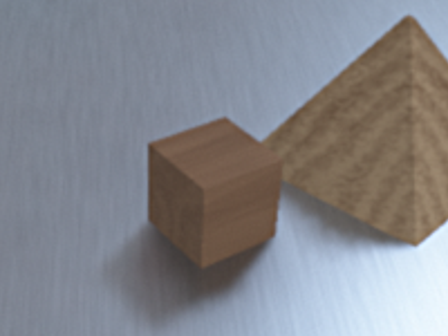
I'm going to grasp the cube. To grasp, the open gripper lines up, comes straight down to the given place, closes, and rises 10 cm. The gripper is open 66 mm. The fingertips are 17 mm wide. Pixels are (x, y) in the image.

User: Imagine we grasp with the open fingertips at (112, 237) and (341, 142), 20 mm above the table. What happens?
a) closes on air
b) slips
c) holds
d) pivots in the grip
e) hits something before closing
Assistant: c
